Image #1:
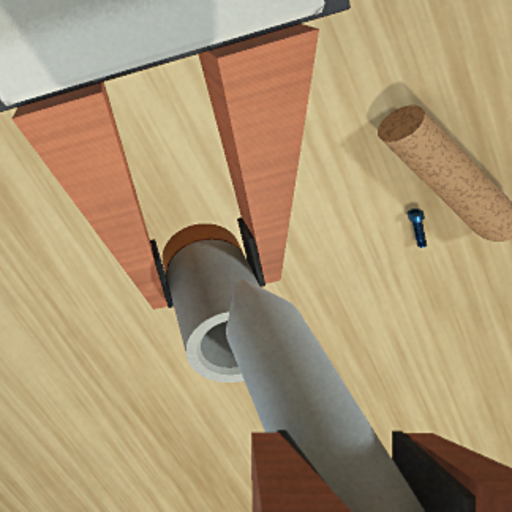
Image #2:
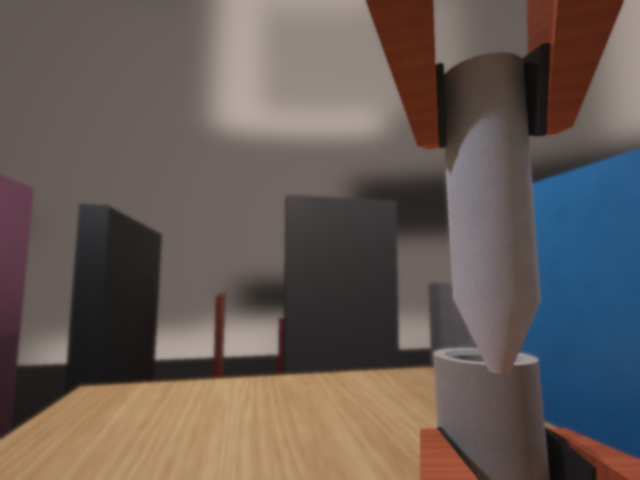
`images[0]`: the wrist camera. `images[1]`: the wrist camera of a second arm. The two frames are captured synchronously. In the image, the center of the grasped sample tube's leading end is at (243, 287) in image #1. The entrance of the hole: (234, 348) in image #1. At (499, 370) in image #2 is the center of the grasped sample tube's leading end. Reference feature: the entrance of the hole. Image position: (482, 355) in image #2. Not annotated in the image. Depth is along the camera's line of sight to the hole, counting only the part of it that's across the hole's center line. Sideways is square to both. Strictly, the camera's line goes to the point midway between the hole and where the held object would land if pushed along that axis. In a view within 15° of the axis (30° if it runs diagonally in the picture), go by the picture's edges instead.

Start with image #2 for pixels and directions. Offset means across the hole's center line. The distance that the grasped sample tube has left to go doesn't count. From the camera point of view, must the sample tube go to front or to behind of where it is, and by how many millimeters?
To behind, 24.7 mm

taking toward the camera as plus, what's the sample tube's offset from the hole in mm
+24.7 mm

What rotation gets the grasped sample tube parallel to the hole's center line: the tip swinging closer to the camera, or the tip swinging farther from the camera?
closer
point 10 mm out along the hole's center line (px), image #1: (243, 373)
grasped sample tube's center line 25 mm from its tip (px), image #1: (273, 345)
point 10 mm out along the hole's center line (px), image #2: (480, 324)
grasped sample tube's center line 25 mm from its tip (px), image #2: (493, 274)
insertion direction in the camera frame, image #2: [0.01, 0.99, -0.15]
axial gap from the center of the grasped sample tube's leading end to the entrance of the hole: 0.4 mm
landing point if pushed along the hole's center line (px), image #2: (499, 372)
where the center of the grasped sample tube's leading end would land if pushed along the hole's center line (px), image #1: (242, 286)
